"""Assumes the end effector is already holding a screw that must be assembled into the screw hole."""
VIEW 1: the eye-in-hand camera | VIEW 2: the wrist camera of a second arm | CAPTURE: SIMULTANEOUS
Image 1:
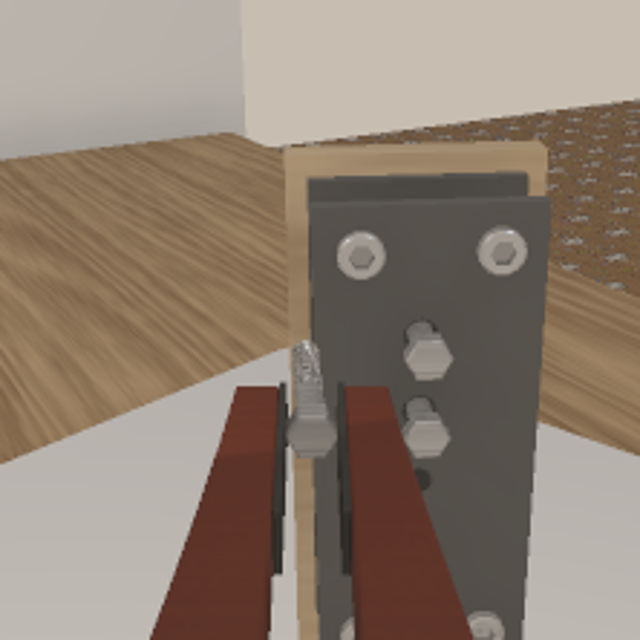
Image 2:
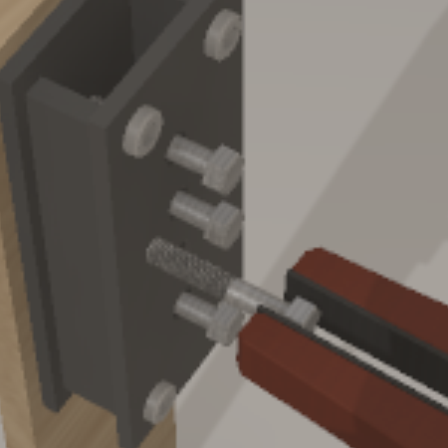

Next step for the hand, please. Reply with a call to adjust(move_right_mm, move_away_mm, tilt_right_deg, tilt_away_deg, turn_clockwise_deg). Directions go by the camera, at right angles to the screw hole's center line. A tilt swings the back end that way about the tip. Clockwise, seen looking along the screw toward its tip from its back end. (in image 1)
adjust(10.3, 22.3, 0, -2, 0)
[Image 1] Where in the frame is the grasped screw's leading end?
[305, 352]
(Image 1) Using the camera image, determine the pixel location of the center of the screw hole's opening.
[417, 482]
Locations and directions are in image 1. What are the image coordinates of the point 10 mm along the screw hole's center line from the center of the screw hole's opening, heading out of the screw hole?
[428, 526]
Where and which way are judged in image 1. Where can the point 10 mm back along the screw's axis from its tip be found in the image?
[308, 393]
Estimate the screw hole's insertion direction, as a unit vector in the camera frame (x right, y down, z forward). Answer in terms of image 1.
[-0.03, -0.38, 0.92]
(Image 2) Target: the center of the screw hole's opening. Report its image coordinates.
[180, 255]
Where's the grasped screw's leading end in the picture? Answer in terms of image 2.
[152, 249]
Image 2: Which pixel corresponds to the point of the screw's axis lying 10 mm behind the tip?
[233, 290]
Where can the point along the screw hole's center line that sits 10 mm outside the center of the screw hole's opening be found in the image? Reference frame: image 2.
[252, 290]
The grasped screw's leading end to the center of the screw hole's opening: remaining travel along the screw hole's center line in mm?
5.8 mm
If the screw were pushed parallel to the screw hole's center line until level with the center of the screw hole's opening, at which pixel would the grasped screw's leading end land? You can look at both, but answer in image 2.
[107, 226]
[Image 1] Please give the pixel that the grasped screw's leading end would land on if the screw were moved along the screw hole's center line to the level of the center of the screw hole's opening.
[303, 332]
